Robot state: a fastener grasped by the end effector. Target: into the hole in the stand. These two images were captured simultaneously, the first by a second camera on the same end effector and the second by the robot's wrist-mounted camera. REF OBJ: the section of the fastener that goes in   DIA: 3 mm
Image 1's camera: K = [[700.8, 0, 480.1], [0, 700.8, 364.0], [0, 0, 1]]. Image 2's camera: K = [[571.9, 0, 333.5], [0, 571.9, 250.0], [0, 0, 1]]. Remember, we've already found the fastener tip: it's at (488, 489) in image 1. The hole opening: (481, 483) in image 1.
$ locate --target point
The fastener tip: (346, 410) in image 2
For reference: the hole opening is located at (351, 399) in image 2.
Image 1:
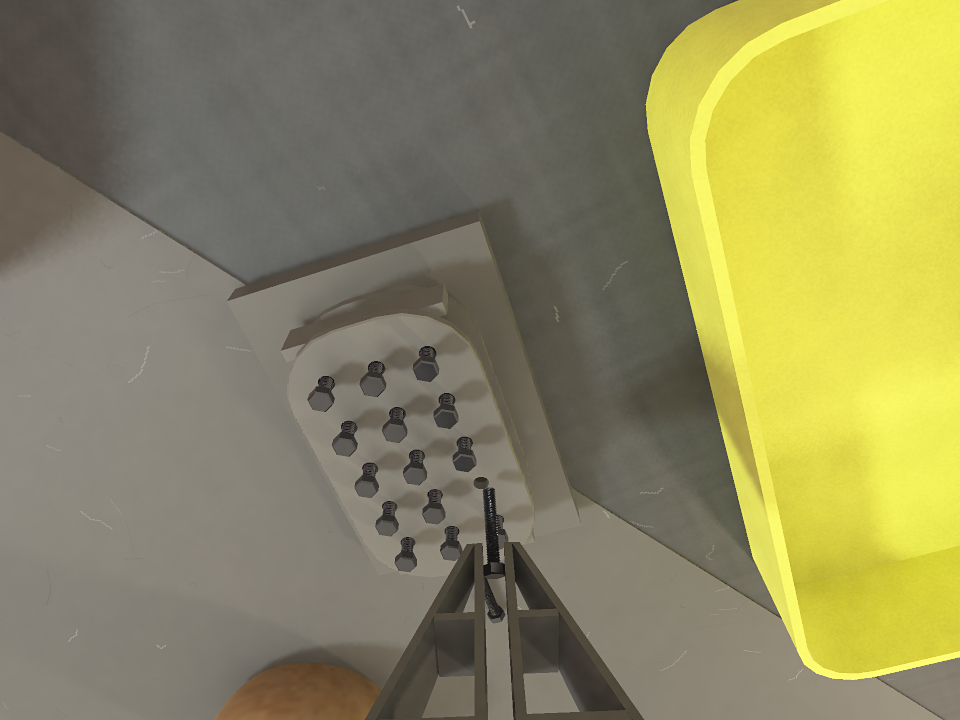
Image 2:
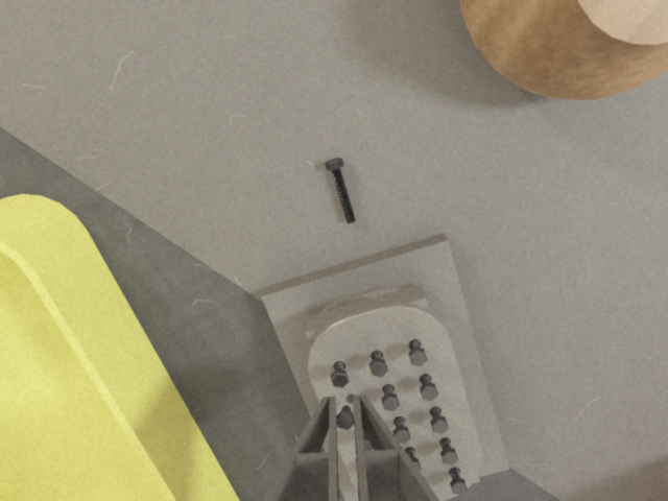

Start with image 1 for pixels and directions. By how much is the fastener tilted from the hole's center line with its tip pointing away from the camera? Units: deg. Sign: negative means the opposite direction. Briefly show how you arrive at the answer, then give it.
Tip at (488, 489)
10 mm back along its center line: (491, 531)
If it were straight, that would be at (490, 519)
The difference has a component of 16.4 px away from the camera
At about 3.38 px/mm, that's 16.4 / 3.38 = 4.9 mm
Its rear end leans asin(4.9 / 10) = 29° that way, so its tip points towards the camera
Answer: -29
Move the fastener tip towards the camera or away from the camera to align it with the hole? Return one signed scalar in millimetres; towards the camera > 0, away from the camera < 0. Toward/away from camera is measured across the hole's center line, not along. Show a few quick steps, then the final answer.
Image 1: tip at (488, 489), hole at (481, 483)
Image 2: tip at (346, 410), hole at (351, 399)
Let g be the gap along the axis, d the offset away from image 1's camera, and s the offset to the right in image 1
s ≈ 1.8 mm
In image 1 it looks 1.5 mm out along the axis: 0.64 g + 0.77 d - 0.01 s = 1.5
In image 2 it looks 3.0 mm out along the axis: 0.58 g - 0.81 d - 0.03 s = 3.0
Solving: g = 3.7 mm, d = -1.1 mm
Answer: -1.1
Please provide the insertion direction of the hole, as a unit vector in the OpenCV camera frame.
[-0.02, -0.50, 0.86]
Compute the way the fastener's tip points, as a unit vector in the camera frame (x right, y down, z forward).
[-0.06, -0.86, 0.51]
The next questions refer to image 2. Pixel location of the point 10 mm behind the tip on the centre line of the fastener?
(345, 414)
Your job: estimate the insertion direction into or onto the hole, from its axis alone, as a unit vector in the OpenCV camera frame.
[-0.01, -0.36, 0.93]
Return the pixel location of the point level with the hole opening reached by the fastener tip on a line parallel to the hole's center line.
(346, 402)
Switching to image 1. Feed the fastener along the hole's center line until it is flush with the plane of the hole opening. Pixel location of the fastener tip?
(488, 479)
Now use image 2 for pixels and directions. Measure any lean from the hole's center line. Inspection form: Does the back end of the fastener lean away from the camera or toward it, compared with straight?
The back end leans 29° toward the camera.
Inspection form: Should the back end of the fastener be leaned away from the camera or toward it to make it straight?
The back end should be leaned 29° away from the camera.
